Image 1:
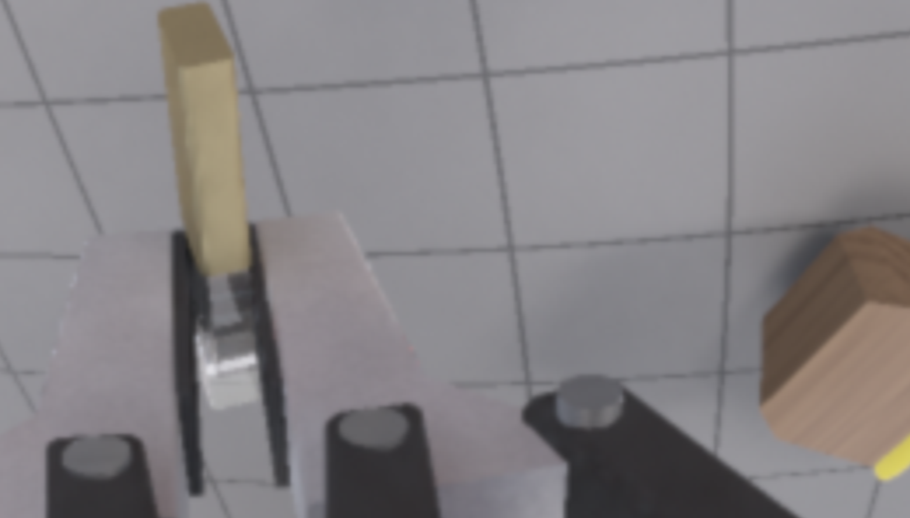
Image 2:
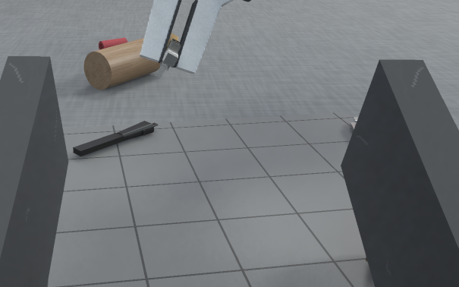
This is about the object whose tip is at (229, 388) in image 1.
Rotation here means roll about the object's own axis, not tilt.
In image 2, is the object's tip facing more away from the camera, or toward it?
toward
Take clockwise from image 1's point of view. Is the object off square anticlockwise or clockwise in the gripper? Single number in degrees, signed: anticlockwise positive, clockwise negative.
10
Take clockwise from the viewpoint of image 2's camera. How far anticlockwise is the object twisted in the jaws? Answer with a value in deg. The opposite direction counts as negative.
-10
